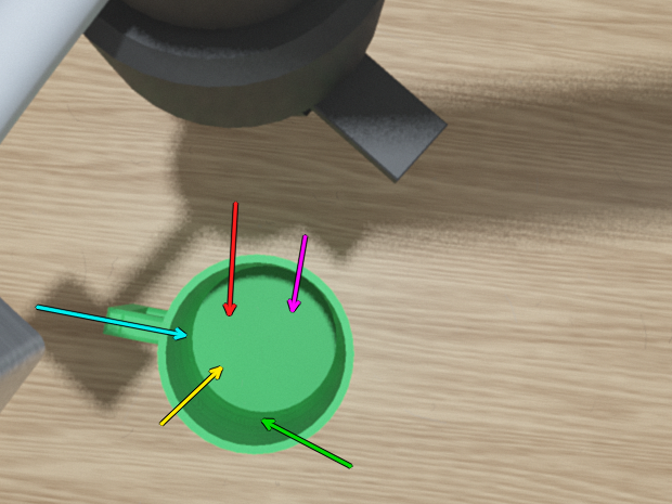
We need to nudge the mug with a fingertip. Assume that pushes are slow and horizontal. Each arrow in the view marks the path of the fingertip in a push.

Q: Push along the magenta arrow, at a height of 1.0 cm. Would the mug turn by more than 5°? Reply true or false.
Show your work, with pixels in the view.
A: The push goes from [305, 236] to [292, 310].
In the view, it goes mostly down.
The center of mass is at [250, 340]. Projected to the push's height, it's at [253, 336].
The push's line passes right of the center of mass.
Pushing down, right of the center of mass, turns it clockwise.
Answer: true
